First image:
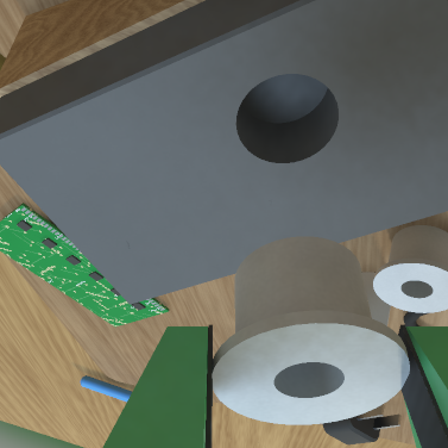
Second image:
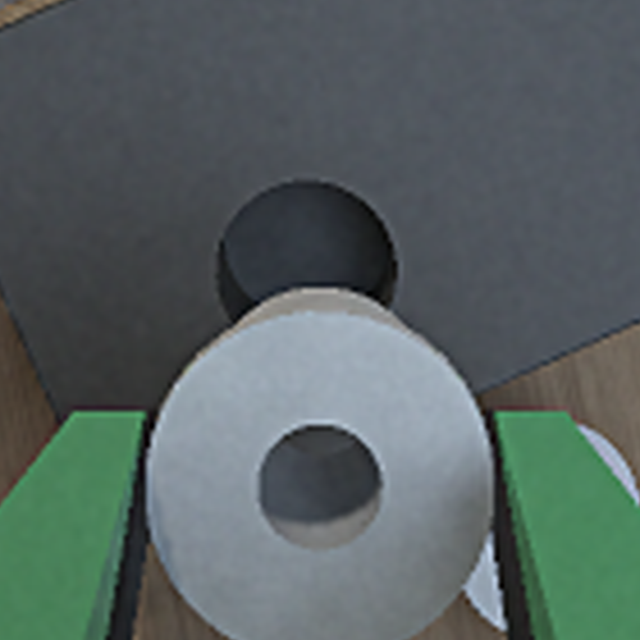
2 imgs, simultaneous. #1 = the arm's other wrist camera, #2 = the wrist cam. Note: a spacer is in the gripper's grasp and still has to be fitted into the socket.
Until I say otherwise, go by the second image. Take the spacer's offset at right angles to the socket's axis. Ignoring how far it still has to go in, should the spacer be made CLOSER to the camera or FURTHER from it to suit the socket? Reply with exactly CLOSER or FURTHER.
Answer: FURTHER
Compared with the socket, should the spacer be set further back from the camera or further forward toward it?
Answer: Further back
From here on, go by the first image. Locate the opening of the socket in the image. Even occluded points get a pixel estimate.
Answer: [287, 121]
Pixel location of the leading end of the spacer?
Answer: [297, 281]
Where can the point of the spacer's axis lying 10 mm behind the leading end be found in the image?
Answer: [303, 330]
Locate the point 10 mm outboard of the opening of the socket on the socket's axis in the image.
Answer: [290, 150]
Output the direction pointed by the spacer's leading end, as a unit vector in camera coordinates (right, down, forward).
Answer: [0.00, -0.77, 0.63]
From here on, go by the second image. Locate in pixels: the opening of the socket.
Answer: [306, 271]
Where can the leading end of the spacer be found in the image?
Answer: [320, 400]
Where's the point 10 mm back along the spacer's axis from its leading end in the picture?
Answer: [320, 443]
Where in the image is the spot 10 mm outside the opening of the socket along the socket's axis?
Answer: [305, 296]
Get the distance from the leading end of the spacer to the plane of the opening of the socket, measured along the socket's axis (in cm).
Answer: 4.42 cm
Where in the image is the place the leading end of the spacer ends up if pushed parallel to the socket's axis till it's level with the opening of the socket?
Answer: [320, 264]
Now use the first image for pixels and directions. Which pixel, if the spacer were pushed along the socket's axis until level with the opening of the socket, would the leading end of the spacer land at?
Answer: [279, 124]
